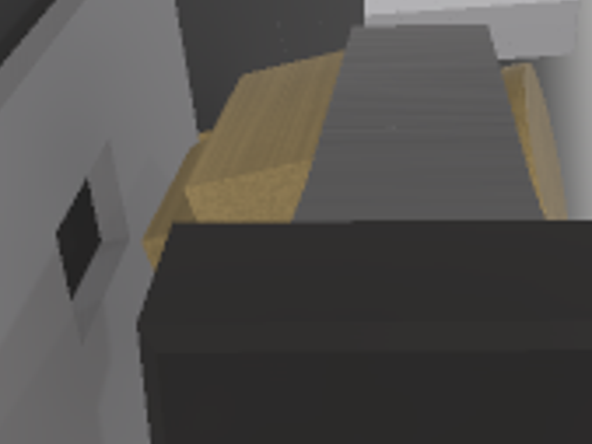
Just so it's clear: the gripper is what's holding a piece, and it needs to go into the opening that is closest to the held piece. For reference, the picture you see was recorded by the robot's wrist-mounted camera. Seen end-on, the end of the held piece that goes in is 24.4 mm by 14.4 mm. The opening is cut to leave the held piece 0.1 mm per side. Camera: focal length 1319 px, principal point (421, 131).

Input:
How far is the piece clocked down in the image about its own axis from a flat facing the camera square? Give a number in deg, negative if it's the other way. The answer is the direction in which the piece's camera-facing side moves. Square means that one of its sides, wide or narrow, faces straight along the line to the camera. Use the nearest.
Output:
26
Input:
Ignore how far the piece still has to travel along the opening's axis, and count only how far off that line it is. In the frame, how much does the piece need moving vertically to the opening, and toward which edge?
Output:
1.2 mm, toward the top edge
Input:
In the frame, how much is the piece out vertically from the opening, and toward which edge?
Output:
1.2 mm, toward the bottom edge
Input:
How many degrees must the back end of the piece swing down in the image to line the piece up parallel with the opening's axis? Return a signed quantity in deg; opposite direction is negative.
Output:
8
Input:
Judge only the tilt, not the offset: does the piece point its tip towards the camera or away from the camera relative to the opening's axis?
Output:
Away
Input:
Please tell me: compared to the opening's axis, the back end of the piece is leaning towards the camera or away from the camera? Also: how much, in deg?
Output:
Towards, 8°
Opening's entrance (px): (96, 236)
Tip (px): (187, 240)
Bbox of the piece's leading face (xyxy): [140, 148, 226, 343]
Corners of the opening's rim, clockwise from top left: (109, 137), (130, 239), (81, 346), (55, 233)
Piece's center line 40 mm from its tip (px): (513, 168)
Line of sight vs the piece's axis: 69°
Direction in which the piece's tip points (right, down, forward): [-0.96, 0.22, 0.18]
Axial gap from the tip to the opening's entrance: 10.5 mm
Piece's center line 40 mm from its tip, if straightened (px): (523, 219)
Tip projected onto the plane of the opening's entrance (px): (100, 246)
